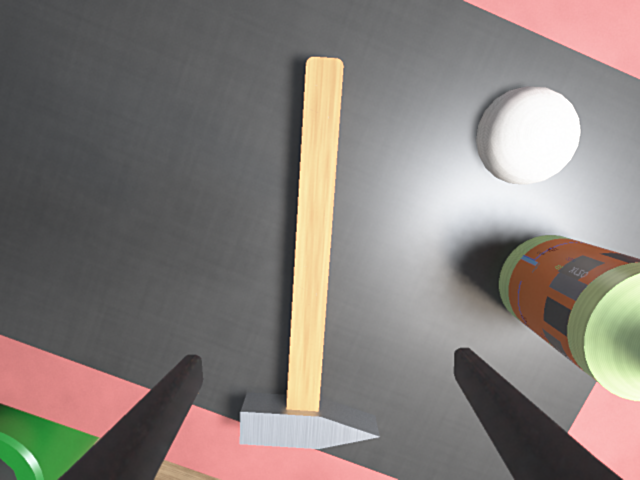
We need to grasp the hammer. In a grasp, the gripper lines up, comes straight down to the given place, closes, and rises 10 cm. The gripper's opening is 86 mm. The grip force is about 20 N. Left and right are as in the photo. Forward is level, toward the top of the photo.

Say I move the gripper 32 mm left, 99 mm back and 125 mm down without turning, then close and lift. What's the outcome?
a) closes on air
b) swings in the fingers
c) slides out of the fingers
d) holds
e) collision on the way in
a
